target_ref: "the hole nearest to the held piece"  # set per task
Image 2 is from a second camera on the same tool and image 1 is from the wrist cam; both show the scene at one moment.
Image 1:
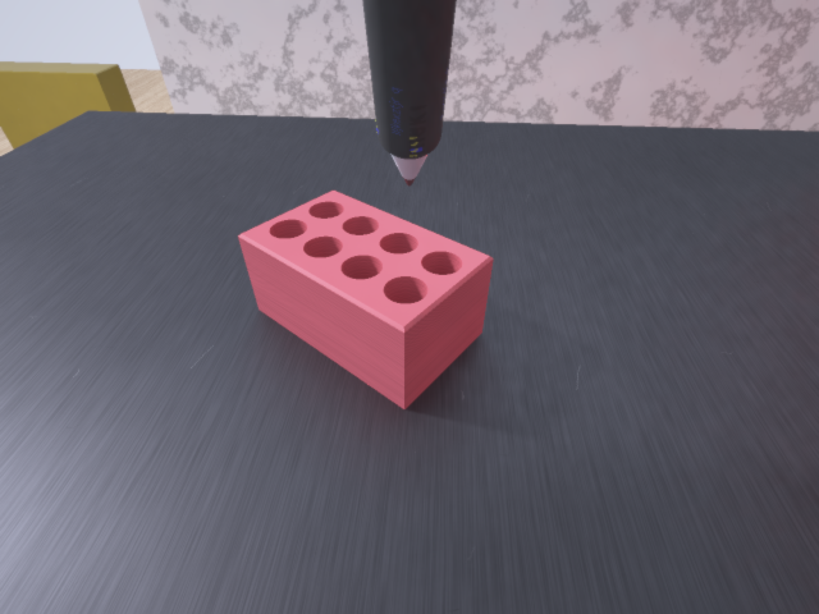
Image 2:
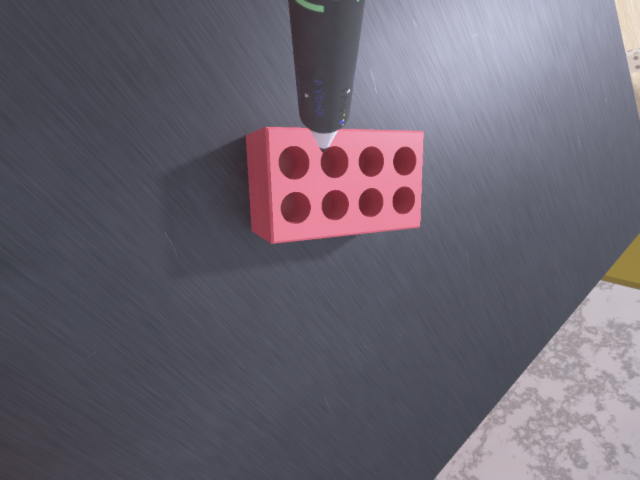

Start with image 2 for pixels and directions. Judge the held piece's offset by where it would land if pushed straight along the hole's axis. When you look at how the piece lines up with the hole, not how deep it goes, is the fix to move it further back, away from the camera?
Yes

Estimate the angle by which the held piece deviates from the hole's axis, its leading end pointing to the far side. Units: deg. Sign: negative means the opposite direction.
22

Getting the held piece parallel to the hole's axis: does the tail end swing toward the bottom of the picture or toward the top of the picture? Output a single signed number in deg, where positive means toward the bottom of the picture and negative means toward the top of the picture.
28

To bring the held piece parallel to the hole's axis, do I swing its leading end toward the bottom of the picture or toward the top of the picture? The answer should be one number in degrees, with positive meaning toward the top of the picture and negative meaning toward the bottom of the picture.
28
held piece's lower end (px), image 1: (409, 183)
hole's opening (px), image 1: (405, 289)
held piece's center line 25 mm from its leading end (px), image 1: (409, 132)
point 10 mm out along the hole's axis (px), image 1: (405, 268)
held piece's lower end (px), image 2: (323, 151)
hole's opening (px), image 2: (294, 162)
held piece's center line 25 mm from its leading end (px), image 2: (324, 112)
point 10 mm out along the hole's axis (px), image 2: (301, 162)
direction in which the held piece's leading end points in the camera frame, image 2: [0.00, 0.25, 0.97]
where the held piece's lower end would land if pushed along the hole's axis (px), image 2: (285, 155)
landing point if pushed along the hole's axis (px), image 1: (408, 298)
